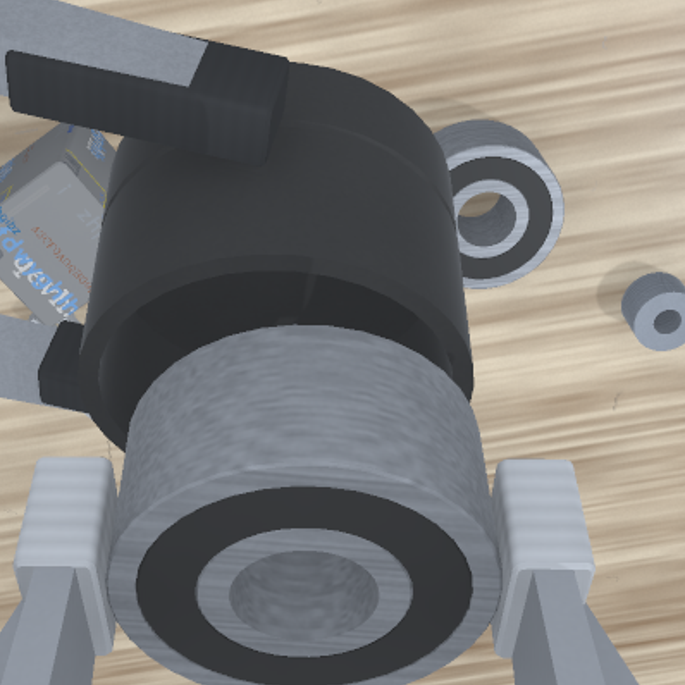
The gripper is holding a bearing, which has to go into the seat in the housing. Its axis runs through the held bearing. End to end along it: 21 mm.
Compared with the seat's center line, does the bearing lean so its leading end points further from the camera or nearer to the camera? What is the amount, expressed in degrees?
Further, 8.2°
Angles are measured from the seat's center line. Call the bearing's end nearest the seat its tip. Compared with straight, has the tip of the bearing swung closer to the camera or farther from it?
farther
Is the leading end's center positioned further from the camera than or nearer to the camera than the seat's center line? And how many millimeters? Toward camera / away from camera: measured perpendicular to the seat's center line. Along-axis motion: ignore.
Further, 3 mm
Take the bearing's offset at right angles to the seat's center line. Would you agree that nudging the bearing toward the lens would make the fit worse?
No
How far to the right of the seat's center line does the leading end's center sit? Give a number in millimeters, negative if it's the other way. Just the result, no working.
4
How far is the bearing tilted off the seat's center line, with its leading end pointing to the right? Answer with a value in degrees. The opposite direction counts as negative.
-0.2
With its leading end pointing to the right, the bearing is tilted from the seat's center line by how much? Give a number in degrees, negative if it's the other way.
-0.2
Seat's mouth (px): x=276, y=392
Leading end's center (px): x=303, y=457
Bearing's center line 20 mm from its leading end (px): x=304, y=590
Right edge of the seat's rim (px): x=451, y=394
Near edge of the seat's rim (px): x=275, y=270
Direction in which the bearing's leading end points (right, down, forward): [0.00, -0.66, 0.75]
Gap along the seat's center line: 8 mm
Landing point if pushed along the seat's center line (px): x=304, y=409
